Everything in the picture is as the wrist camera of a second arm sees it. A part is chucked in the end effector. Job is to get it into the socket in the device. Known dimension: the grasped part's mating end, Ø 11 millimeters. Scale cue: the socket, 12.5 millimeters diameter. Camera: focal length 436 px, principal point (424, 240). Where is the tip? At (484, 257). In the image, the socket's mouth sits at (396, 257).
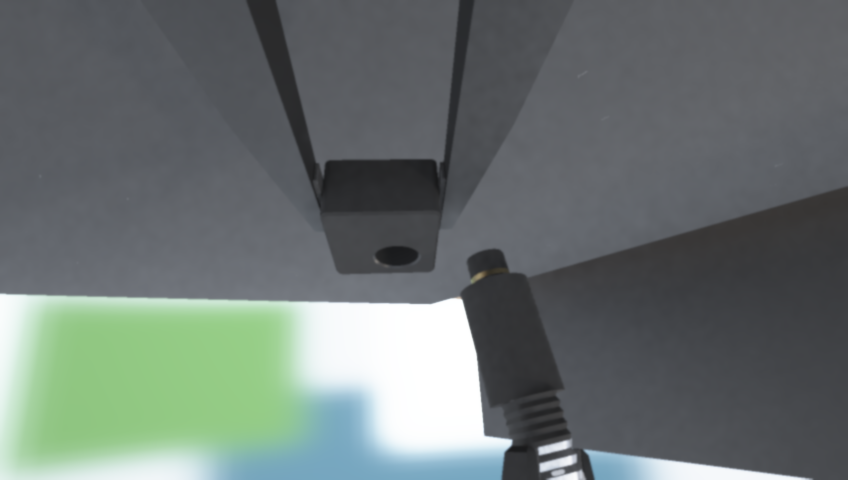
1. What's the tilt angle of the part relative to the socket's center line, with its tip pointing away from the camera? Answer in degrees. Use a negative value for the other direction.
-5
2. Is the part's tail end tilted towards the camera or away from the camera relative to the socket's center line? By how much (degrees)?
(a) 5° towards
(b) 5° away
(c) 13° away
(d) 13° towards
b
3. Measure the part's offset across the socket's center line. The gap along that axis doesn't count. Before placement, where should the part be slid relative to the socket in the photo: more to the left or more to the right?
It should be slid more to the left.
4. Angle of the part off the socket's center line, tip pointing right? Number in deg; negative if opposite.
-9
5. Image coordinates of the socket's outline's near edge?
(394, 246)
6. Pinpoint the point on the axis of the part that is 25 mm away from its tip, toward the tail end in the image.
(510, 342)
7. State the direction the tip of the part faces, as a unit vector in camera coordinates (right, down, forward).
[-0.21, -0.88, 0.43]
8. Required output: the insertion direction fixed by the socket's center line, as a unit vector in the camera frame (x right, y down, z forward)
[-0.04, -0.86, 0.51]
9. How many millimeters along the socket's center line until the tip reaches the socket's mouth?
1.1 mm
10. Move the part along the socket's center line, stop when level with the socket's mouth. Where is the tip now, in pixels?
(484, 253)
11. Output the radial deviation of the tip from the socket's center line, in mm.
25.0
